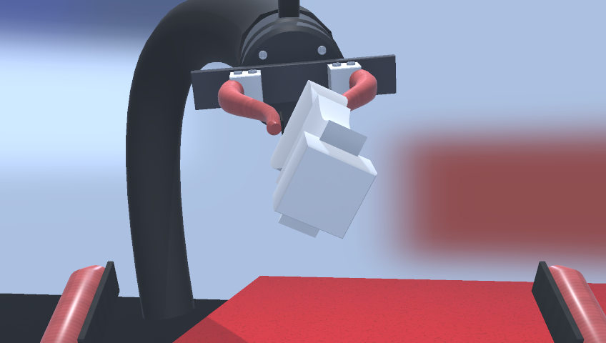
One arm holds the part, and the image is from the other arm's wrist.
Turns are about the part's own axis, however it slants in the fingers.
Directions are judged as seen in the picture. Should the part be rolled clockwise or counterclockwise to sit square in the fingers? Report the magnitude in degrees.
counterclockwise, 29°

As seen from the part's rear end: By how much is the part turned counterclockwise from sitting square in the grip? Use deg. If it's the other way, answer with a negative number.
29

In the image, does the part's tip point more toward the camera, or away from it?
toward

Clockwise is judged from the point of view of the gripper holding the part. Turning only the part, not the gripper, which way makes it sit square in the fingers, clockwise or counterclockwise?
clockwise
